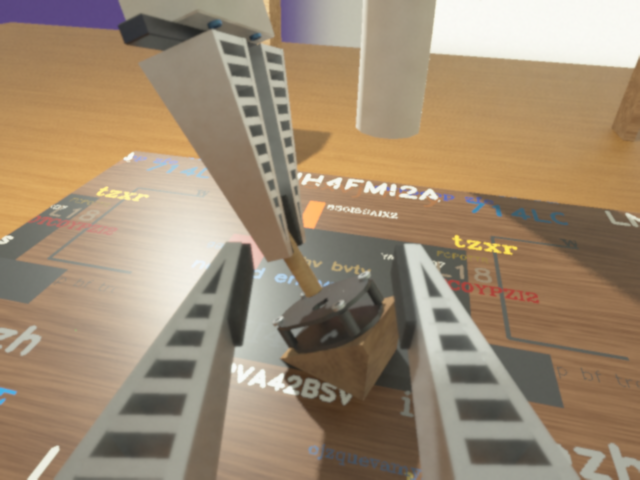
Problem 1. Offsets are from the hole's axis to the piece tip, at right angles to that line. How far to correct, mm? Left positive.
0.7 mm
